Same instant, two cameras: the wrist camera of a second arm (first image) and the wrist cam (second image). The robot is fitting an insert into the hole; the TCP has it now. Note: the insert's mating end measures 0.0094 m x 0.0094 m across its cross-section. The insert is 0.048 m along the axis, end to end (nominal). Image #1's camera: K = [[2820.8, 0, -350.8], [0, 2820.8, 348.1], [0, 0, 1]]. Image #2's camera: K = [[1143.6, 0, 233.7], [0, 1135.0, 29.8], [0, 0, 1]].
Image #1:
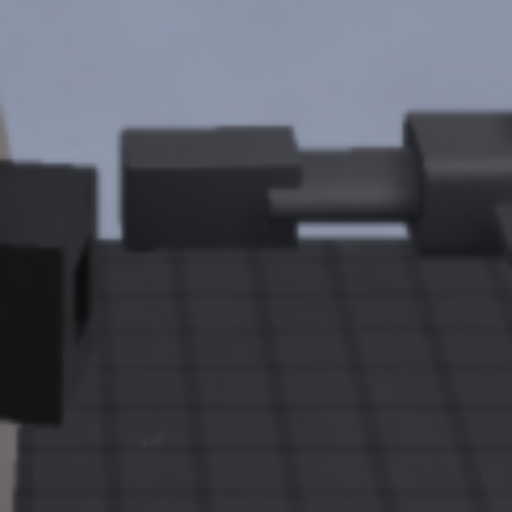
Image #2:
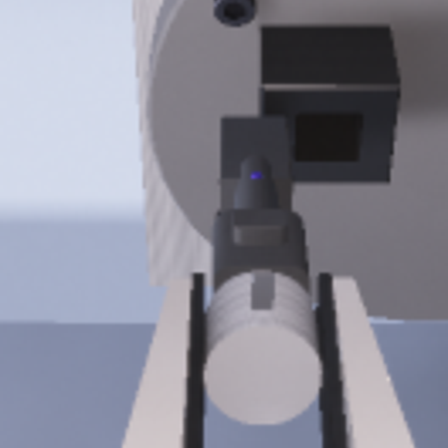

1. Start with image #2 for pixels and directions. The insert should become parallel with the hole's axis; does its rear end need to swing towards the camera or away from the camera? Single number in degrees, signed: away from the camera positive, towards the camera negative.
13
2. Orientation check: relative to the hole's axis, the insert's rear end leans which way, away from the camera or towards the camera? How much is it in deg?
Towards, 13°
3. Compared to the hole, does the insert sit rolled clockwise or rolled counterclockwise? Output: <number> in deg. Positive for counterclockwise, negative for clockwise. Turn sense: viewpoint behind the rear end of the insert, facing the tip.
0
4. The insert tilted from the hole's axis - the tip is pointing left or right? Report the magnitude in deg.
Left, 1°
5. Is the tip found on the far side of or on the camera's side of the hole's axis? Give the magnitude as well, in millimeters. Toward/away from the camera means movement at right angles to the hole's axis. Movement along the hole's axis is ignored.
Camera's side, 3 mm
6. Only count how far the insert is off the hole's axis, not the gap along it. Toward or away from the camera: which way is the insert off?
Toward the camera
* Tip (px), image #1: [122, 189]
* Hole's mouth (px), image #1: [81, 295]
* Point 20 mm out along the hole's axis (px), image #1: [284, 312]
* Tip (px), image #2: [253, 143]
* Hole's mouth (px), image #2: [328, 138]
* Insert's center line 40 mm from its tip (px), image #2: [260, 324]
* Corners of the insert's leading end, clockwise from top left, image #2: [222, 116], [285, 116], [284, 170], [222, 170]
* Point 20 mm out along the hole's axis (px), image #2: [338, 240]
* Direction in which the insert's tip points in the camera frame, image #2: [0.00, -0.41, 0.91]
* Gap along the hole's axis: 4 mm
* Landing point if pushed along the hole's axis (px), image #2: [253, 127]
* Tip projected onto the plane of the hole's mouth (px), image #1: [86, 187]
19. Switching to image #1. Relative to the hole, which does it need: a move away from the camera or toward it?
away
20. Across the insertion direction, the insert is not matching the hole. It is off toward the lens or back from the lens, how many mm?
Toward the lens, 3 mm.
